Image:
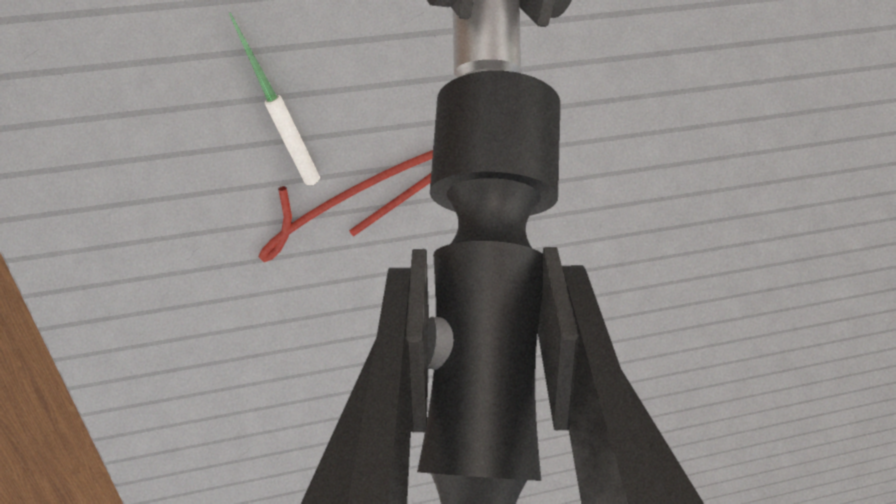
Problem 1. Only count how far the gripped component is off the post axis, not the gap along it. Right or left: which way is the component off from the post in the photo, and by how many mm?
Right, 1.8 mm
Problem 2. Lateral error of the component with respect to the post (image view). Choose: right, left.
Right
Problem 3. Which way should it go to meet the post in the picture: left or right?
Left
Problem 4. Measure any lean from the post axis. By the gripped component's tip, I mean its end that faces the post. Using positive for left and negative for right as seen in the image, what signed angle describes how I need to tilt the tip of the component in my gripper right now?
3.9°
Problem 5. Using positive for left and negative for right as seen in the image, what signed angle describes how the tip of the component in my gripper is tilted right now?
-3.9°
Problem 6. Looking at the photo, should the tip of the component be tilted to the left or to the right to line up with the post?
To the left.
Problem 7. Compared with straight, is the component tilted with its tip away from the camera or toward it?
It's tilted with its tip away from the camera.
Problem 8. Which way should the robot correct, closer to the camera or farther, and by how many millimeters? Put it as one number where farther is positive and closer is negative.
+4.9 mm
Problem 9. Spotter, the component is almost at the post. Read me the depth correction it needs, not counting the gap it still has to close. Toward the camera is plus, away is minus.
-4.9 mm
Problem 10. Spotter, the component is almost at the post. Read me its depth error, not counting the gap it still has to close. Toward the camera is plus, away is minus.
+4.9 mm
